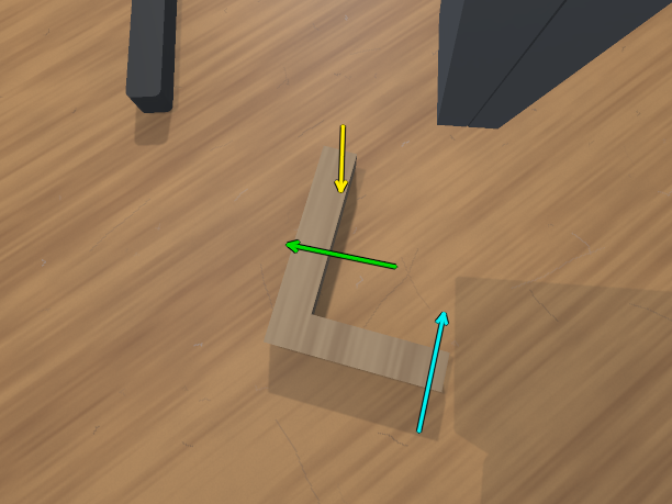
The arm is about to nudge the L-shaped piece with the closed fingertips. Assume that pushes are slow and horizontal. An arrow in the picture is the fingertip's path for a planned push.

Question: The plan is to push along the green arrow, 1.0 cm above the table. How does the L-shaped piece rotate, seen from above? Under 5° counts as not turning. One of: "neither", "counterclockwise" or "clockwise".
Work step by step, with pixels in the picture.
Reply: The push goes from [395, 266] to [288, 244].
In the picture, it goes mostly left.
The center of mass is at [336, 286].
The push's line passes above the center of mass.
Pushing left, above the center of mass, turns it counterclockwise.
Answer: counterclockwise
